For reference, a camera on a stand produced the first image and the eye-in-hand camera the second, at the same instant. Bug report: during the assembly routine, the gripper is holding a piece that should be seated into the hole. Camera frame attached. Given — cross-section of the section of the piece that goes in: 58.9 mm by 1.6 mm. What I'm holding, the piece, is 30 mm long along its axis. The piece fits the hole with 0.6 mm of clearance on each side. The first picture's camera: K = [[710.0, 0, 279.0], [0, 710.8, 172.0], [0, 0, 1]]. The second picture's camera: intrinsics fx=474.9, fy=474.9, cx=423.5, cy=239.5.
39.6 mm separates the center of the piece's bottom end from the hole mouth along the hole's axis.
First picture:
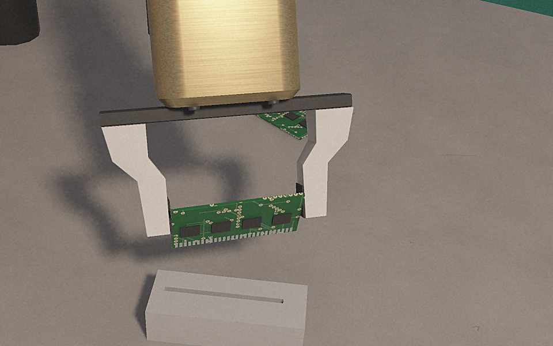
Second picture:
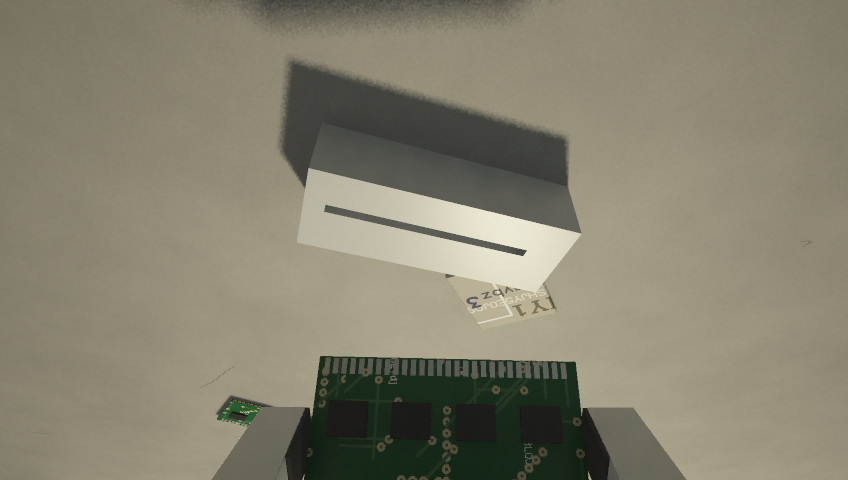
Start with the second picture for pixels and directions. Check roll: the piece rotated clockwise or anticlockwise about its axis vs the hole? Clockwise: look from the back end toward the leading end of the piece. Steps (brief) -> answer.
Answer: Across its leading end, its midline runs from (324, 356) to (570, 362)
Matched to the hole, that would run from (322, 346) to (555, 370)
So it's rolled about 19° anticlockwise
So: Anticlockwise
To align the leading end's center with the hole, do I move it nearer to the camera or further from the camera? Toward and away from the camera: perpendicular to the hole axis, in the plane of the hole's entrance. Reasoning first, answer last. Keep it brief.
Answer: The second picture: leading end at (446, 359), hole at (429, 231)
The first picture: leading end at (235, 238), hole at (223, 294)
Let g be the gap along the axis, d the offset away from the second picture's camera, and s the offset to the right in the second picture
s ≈ 4.3 mm
In the second picture it looks 29.6 mm out along the axis: 0.71 g + 0.7 d - 0.02 s = 29.6
In the first picture it looks 26.1 mm out along the axis: 0.68 g - 0.72 d + 0.14 s = 26.1
Solving: g = 39.7 mm, d = 2.1 mm
So: Nearer
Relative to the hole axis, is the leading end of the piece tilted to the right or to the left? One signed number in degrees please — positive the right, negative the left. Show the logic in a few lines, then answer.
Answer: Leading end at (446, 359)
20 mm back along its center line: (444, 453)
If it were straight, that would be at (447, 447)
The difference has a component of 2.0 px to the left
At about 4.81 px/mm, that's 2.0 / 4.81 = 0.4 mm
Its back end leans asin(0.4 / 20) = 1° that way, so its leading end points to the right
So: 1
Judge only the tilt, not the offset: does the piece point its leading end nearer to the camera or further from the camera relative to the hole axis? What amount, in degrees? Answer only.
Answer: Nearer, 16°
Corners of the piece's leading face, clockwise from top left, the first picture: (173, 245), (293, 228), (294, 231), (174, 248)
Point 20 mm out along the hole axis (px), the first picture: (224, 266)
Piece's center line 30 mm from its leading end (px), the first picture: (239, 202)
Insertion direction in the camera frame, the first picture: [-0.07, 0.80, 0.60]
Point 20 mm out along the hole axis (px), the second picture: (428, 287)
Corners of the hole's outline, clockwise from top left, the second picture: (325, 204), (527, 250), (523, 256), (324, 211)
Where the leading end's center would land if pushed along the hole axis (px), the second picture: (444, 236)
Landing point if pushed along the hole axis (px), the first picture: (232, 296)
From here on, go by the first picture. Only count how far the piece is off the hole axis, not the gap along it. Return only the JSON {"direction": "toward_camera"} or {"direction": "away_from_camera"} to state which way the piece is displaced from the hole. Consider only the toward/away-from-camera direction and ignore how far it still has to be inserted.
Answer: {"direction": "toward_camera"}
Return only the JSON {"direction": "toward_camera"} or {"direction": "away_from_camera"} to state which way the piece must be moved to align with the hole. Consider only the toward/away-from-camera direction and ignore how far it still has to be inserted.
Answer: {"direction": "away_from_camera"}
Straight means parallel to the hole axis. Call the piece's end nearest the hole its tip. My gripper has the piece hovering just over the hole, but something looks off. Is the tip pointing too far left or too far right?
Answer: Too far left.
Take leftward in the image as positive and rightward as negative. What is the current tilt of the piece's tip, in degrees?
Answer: 2°
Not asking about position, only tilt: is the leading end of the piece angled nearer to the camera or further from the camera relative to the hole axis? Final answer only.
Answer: Further
